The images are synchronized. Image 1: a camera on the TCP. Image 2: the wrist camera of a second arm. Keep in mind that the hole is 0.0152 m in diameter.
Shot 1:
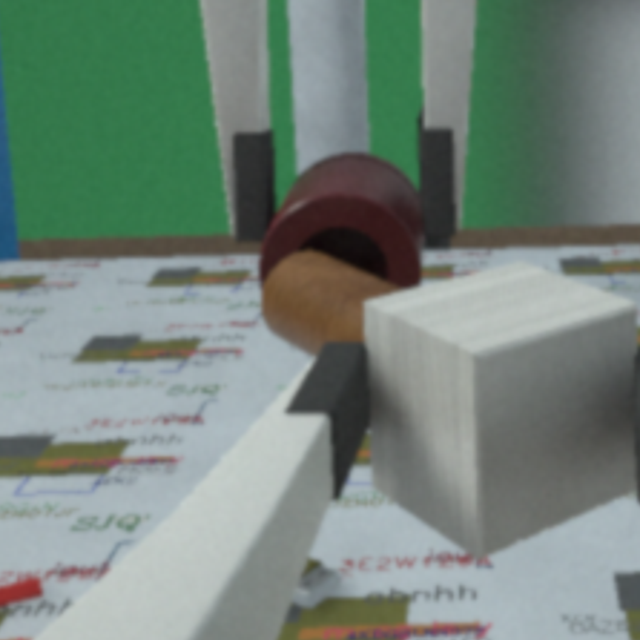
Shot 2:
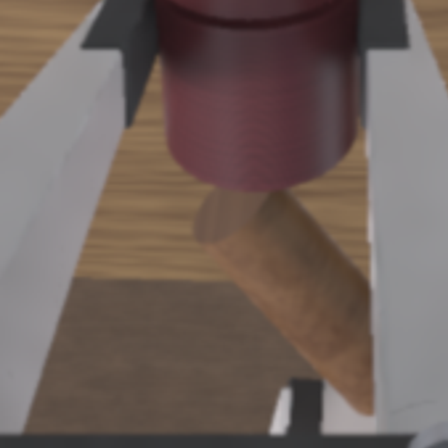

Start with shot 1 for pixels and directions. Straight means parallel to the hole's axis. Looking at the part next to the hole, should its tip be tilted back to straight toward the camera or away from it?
Its tip should be tilted back toward the camera.
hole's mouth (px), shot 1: (340, 271)
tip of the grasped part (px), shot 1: (302, 296)
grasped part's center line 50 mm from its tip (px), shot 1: (507, 400)
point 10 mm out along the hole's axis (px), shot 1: (334, 293)
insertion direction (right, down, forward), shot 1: [-0.08, -0.21, 0.97]
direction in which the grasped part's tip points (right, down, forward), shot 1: [-0.64, -0.14, 0.76]
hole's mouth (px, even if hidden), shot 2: (262, 127)
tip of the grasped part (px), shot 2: (232, 201)
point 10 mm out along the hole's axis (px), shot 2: (264, 186)
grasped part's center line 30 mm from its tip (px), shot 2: (356, 339)
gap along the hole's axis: 12.3 mm
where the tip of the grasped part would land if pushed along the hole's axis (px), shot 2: (229, 129)
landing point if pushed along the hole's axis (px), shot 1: (312, 270)
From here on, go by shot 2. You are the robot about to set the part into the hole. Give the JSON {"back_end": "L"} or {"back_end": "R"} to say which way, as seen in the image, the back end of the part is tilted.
{"back_end": "R"}
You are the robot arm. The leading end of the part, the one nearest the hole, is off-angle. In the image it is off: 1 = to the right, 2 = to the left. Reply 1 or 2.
2
